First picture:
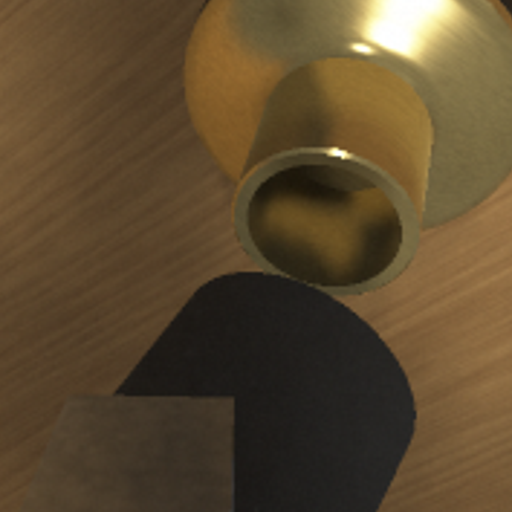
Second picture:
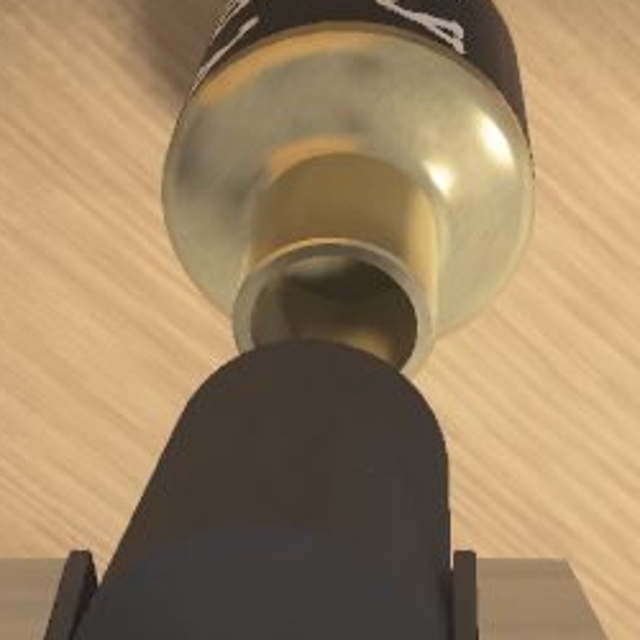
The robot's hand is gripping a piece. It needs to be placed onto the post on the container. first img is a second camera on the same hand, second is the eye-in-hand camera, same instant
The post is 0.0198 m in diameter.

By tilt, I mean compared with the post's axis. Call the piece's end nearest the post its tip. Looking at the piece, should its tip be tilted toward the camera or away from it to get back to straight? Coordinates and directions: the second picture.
toward

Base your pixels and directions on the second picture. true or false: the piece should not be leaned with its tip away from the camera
true

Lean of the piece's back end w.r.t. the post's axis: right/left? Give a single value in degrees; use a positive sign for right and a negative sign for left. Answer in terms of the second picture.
-2

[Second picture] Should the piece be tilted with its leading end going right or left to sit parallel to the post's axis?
Left

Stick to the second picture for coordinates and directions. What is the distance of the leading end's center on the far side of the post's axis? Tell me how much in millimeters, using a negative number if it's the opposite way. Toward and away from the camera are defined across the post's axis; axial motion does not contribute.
+1
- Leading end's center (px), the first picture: [294, 375]
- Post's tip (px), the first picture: [323, 227]
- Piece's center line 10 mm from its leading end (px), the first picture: [242, 457]
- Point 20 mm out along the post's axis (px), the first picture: [288, 372]
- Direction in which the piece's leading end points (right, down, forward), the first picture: [0.43, -0.47, 0.77]
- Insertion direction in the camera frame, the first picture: [0.17, -0.52, 0.84]
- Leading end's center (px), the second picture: [308, 473]
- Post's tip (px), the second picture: [333, 328]
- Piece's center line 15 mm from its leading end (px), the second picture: [288, 568]
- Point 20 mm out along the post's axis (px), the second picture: [316, 471]
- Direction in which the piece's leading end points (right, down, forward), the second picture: [0.00, -0.11, 0.99]
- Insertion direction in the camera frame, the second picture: [0.00, -0.38, 0.93]
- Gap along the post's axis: 20 mm
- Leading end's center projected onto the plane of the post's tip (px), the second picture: [326, 332]
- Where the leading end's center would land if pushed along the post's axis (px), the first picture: [328, 233]
